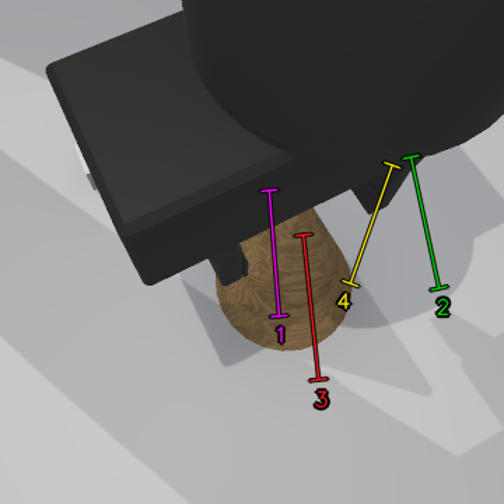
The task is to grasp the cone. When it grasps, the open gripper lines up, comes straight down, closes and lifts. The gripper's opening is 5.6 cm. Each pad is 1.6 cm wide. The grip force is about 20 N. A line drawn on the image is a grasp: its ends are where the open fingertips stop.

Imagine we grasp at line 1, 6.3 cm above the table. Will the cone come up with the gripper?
Yes.
